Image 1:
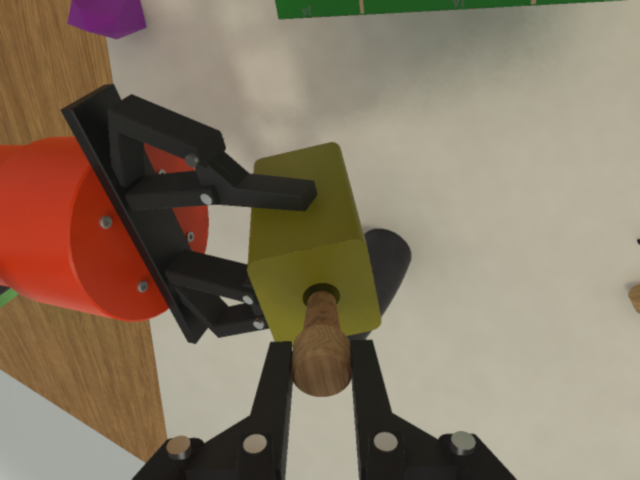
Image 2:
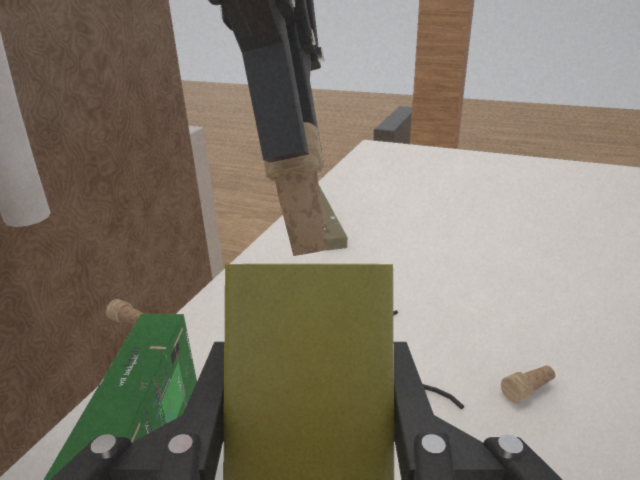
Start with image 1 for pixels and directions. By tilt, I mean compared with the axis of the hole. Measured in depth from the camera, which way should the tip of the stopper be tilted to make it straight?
Toward the camera
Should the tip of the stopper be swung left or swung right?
It should be swung left.
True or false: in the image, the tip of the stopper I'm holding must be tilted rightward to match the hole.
False
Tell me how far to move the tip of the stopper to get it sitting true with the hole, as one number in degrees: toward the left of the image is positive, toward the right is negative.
4°
